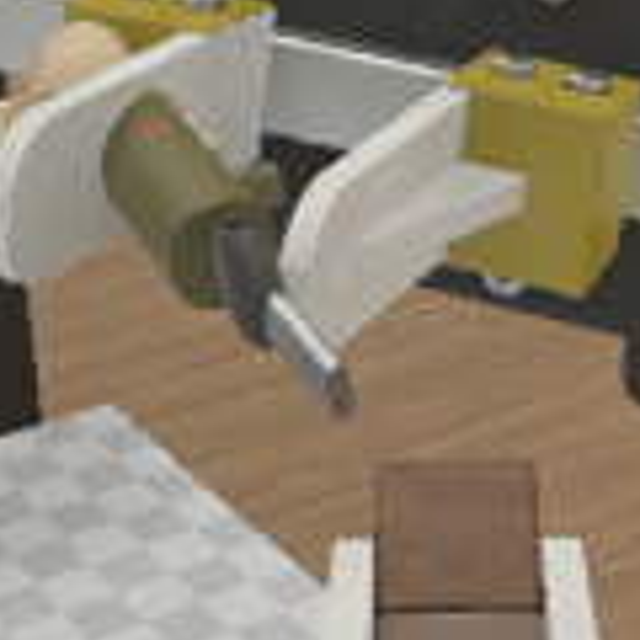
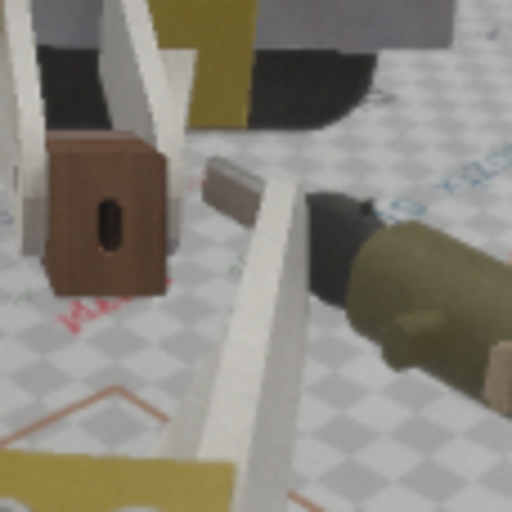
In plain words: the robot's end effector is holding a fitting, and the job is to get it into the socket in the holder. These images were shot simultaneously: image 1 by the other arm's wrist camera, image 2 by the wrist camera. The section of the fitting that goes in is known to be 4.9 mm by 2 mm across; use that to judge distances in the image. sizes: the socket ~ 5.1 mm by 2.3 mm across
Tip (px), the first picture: [339, 392]
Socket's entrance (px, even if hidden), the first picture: [457, 520]
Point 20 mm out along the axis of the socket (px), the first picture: [453, 322]
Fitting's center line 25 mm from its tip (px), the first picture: [221, 250]
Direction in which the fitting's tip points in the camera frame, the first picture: [0.49, 0.42, -0.77]
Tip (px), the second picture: [211, 179]
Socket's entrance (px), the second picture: [110, 225]
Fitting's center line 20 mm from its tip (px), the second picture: [357, 260]
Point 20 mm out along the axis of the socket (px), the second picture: [138, 262]
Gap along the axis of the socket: 7.8 mm
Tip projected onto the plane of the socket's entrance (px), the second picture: [196, 169]
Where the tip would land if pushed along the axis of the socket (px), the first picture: [336, 475]
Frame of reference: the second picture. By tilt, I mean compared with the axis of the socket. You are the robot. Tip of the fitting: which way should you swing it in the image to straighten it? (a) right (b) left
a
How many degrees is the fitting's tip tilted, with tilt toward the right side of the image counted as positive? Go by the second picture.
-26°
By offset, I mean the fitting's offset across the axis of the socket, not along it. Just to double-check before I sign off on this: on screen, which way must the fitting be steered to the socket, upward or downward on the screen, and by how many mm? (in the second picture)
Downward, 5.3 mm
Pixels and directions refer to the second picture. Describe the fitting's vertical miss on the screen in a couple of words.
Too far up
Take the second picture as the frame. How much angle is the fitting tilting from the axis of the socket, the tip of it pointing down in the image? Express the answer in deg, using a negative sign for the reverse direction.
-14
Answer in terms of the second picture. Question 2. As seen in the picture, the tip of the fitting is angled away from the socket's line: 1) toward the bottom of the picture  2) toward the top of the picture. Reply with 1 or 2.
2
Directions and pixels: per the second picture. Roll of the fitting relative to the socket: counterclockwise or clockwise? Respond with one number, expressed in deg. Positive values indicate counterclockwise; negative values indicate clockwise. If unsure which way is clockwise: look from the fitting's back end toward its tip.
-1
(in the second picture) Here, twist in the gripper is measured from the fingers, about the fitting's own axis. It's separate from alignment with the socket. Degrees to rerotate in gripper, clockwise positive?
-13°
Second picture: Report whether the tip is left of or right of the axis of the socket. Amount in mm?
8.5 mm right
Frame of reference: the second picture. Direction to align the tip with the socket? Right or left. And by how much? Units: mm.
8.5 mm left
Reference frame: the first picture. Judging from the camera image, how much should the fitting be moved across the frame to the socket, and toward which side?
8.7 mm toward the right
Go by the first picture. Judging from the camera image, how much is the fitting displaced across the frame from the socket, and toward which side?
8.7 mm toward the left
